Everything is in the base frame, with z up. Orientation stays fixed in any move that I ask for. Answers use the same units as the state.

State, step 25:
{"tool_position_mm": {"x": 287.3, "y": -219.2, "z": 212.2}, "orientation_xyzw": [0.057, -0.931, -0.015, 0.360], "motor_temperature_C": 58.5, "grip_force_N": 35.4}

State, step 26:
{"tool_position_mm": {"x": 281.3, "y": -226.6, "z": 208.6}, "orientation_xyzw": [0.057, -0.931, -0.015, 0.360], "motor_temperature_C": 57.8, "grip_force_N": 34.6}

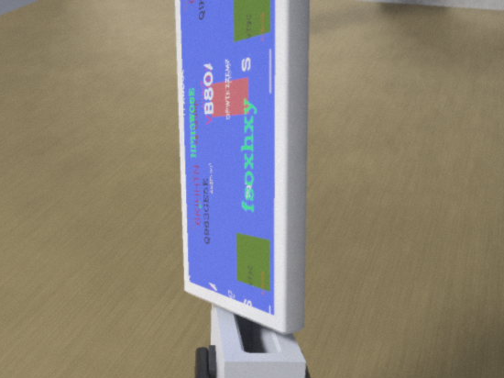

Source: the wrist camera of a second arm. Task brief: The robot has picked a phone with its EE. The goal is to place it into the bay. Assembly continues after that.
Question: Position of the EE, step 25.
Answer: {"x": 287.3, "y": -219.2, "z": 212.2}
